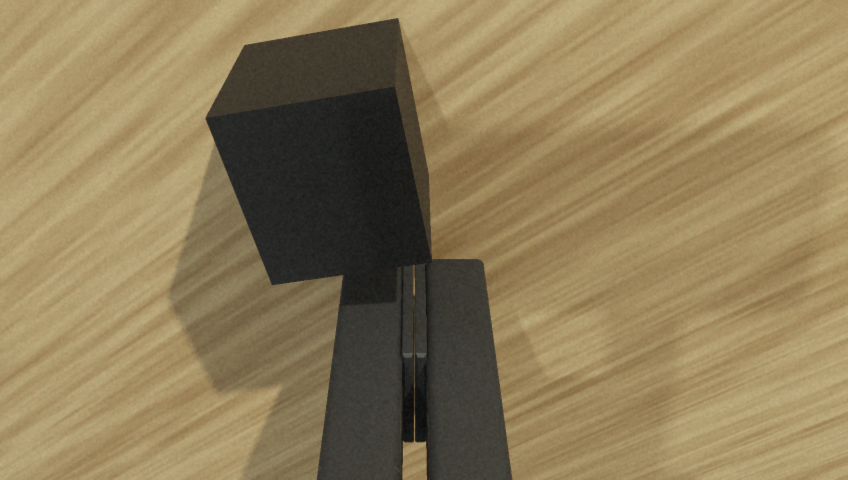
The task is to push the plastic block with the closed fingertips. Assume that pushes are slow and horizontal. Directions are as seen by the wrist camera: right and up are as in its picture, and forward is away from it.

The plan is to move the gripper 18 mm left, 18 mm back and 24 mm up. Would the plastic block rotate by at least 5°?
Yes.
